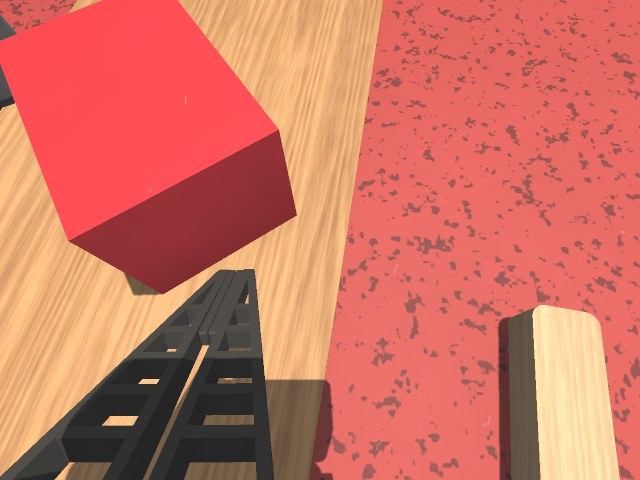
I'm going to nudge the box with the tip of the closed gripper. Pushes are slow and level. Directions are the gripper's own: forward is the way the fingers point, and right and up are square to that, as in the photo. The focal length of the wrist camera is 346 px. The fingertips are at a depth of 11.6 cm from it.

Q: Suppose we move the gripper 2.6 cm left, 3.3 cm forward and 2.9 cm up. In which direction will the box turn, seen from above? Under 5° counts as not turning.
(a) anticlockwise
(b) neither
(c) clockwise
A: b

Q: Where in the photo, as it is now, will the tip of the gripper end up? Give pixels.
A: (180, 168)

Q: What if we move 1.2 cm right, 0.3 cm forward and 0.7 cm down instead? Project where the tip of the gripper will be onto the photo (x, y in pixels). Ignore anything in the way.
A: (276, 288)

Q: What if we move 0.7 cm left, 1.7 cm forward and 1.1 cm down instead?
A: (233, 278)

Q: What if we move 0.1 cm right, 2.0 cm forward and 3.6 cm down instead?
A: (261, 321)

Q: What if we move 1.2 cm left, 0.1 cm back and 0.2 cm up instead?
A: (200, 272)

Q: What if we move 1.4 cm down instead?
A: (242, 309)

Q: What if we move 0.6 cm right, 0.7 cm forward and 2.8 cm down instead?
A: (267, 327)

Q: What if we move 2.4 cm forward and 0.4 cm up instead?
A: (251, 235)
